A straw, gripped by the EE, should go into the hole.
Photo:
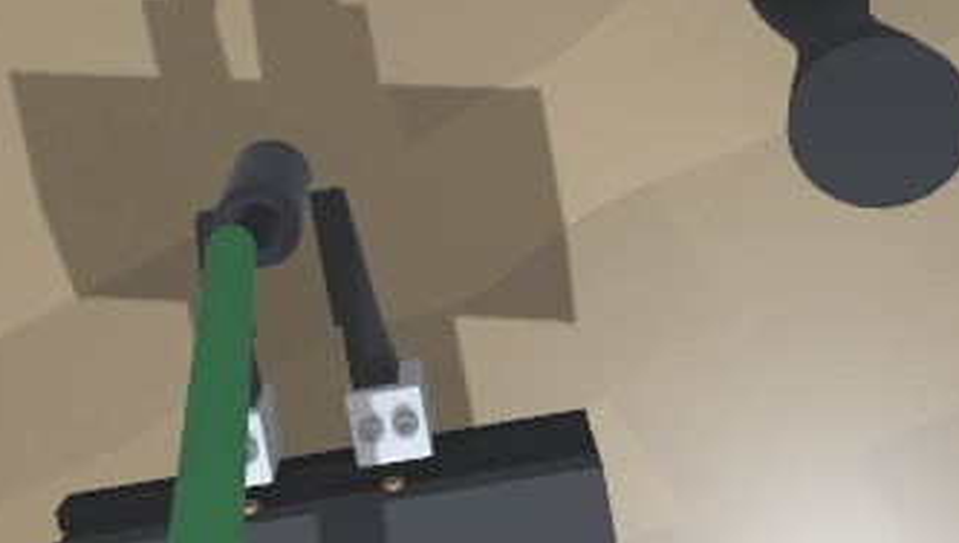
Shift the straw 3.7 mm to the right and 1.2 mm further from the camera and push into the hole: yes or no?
No. Swing the straw's rear end 5° to the left, pivoting on its leading end. Then make that move, and push it straight in.
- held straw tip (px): (231, 247)
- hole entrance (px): (257, 226)
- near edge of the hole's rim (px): (264, 204)
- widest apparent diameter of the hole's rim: 49 px
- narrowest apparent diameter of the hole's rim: 46 px
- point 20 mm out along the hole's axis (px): (246, 260)
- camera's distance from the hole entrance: 30.1 cm
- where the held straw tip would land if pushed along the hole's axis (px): (242, 215)
